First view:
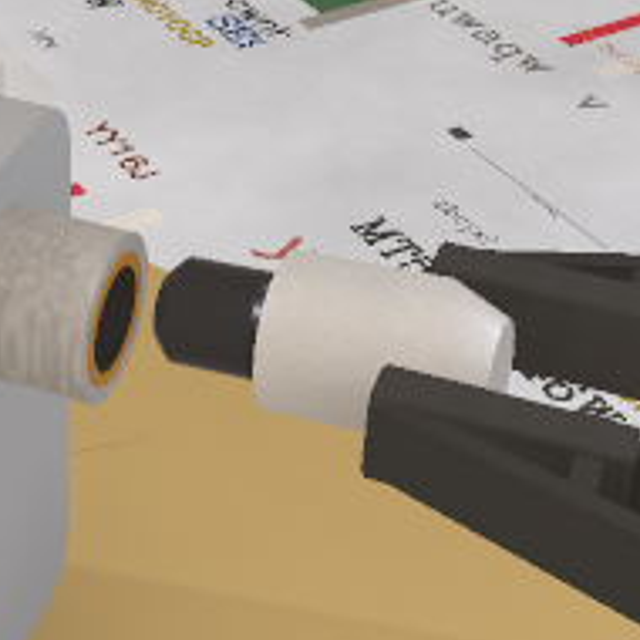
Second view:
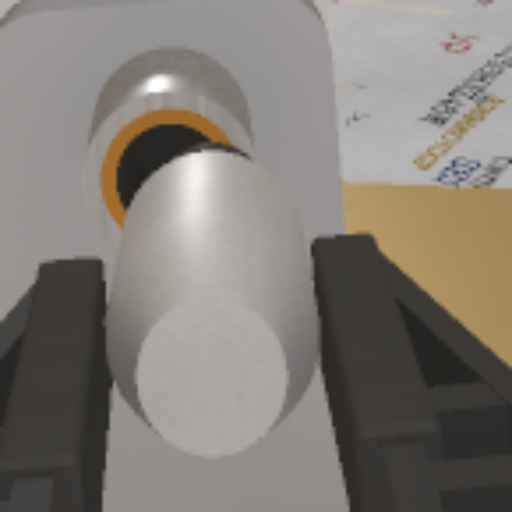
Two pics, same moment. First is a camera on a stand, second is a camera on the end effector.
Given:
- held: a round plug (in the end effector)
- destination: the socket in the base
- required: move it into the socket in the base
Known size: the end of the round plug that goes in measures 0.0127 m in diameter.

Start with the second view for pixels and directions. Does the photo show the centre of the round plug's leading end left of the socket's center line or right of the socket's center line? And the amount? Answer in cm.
right, 0.48 cm
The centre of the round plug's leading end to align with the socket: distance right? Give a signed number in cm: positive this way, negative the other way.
-0.48
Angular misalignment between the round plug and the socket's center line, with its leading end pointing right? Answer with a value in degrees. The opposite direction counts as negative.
+1.9
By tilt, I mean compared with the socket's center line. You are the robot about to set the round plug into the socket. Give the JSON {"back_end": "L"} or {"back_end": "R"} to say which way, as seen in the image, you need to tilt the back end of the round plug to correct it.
{"back_end": "R"}
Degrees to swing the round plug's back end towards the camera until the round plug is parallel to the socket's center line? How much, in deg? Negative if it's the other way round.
-4.9
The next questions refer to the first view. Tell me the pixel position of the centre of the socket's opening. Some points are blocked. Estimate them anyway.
[115, 319]
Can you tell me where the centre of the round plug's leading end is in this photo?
[168, 306]
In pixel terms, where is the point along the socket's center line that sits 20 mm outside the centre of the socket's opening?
[280, 362]
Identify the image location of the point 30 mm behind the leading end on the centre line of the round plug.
[420, 358]
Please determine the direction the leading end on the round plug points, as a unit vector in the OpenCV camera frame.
[-0.89, -0.17, 0.42]
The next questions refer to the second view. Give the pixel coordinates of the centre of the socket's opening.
[170, 178]
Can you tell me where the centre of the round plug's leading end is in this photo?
[213, 194]
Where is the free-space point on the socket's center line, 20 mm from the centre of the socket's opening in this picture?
[170, 268]
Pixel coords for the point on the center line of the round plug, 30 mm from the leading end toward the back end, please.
[212, 323]
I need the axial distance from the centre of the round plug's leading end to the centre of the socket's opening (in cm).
0.47 cm
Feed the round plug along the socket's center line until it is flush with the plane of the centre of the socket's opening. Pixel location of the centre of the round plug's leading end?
[211, 175]
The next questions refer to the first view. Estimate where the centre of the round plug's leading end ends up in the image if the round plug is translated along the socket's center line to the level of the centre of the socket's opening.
[130, 297]
